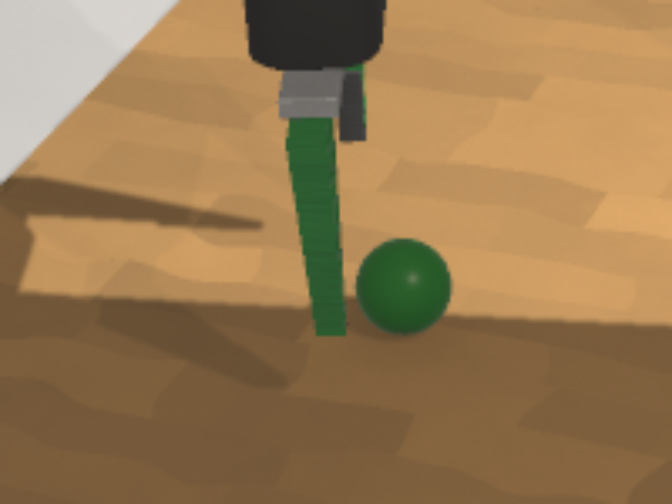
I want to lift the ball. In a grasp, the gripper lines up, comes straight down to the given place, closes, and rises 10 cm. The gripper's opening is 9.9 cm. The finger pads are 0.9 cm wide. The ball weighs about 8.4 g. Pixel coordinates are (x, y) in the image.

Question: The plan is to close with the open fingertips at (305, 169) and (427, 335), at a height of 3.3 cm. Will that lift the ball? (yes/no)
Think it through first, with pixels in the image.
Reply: Way in: clear.
Between the pads: nothing. They close 0.6 cm short of it.
Answer: no
